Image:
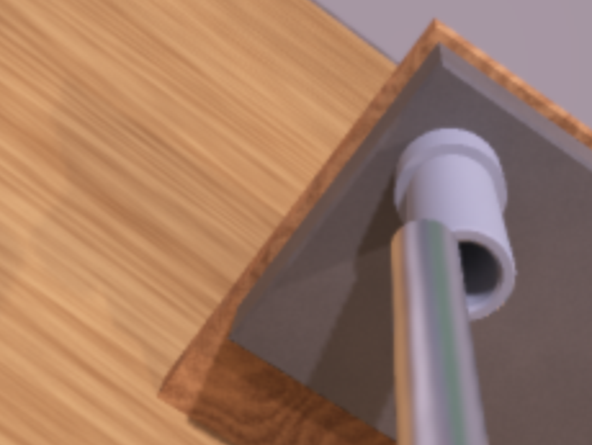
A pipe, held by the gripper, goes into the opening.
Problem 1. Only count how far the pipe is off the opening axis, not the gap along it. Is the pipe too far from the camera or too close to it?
Too close to the camera, by 8.6 mm.
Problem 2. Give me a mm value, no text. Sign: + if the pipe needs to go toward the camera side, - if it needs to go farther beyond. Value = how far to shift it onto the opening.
-8.6
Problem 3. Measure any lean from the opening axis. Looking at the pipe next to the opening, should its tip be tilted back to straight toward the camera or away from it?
Its tip should be tilted back away from the camera.
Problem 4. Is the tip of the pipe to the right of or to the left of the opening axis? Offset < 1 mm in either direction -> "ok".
Left
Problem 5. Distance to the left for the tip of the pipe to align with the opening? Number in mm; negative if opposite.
-4.8
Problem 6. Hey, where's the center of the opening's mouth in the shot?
(462,276)
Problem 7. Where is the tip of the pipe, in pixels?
(424,248)
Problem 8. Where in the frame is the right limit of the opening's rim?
(499,272)
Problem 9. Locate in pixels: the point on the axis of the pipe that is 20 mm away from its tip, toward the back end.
(433,345)
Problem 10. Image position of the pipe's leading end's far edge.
(427,277)
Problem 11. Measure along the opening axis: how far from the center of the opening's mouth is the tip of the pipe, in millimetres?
7.4 mm
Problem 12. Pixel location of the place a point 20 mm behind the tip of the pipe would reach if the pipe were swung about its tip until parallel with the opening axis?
(429,328)
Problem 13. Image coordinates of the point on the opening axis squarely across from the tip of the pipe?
(466,302)
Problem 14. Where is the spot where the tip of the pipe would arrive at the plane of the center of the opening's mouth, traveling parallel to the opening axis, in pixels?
(422,224)
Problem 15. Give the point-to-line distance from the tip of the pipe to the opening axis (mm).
9.9 mm
